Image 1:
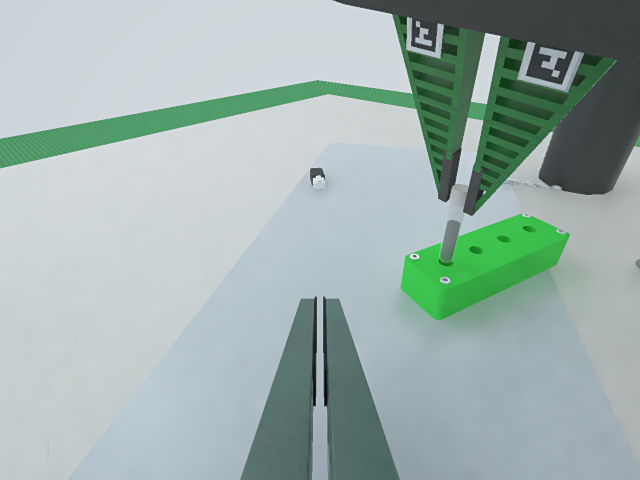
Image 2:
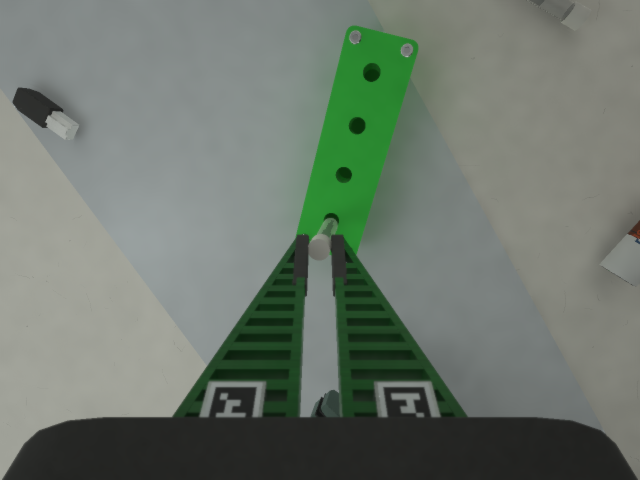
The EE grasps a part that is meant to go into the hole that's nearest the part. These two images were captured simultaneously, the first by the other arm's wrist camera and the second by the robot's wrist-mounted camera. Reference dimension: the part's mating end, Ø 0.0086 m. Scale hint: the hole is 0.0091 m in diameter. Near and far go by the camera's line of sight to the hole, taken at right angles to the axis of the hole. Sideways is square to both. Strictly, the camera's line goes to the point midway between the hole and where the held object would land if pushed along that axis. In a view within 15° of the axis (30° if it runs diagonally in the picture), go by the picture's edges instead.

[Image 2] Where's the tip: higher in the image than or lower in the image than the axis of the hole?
Lower
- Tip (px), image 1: (445,261)
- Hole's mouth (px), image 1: (445,262)
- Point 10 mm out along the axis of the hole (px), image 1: (448,249)
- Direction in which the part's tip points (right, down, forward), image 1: [0.01, 0.84, 0.55]
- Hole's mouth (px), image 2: (331,220)
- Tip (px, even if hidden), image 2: (331,223)
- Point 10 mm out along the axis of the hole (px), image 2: (329,224)
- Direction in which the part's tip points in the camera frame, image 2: [0.14, -0.27, 0.95]
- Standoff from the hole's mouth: 1.2 mm
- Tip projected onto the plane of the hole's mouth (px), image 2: (331,223)
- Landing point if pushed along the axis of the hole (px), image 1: (444,263)
